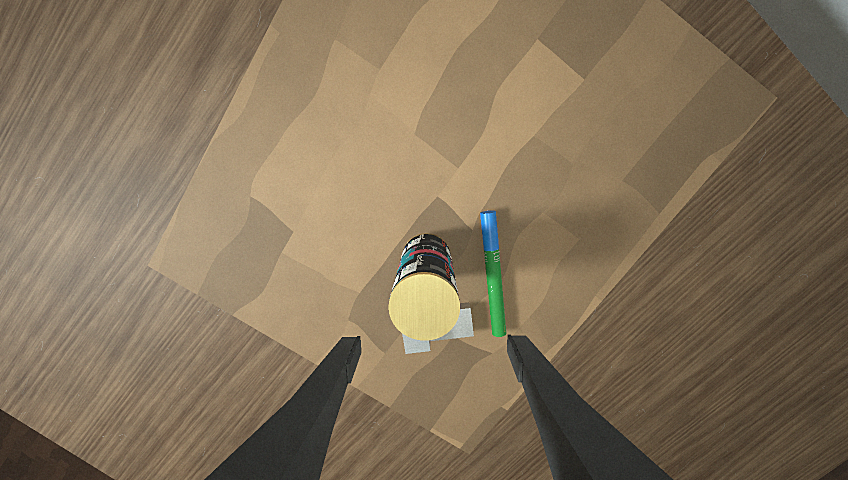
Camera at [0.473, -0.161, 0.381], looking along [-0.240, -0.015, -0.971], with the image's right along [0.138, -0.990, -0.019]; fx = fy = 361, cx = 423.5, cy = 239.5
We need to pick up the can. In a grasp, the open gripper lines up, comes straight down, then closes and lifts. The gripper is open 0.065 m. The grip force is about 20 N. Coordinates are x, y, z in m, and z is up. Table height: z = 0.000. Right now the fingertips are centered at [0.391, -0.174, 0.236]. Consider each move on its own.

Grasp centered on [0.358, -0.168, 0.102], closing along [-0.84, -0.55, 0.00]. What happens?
It's held firmly, and lifts cleanly.

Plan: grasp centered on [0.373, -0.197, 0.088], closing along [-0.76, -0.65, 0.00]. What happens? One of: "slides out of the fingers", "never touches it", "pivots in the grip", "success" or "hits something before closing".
slides out of the fingers

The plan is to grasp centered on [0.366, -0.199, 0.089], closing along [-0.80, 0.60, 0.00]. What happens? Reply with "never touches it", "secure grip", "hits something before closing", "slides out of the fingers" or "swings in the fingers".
hits something before closing

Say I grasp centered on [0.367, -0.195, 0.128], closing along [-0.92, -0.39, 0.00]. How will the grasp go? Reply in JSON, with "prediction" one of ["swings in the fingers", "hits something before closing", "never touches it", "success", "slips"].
{"prediction": "slips"}

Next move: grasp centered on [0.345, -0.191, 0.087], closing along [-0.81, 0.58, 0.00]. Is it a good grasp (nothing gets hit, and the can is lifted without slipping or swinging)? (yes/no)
no

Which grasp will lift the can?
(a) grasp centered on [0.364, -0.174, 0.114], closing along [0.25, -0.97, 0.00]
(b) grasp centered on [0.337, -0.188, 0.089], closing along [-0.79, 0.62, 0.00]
(a)
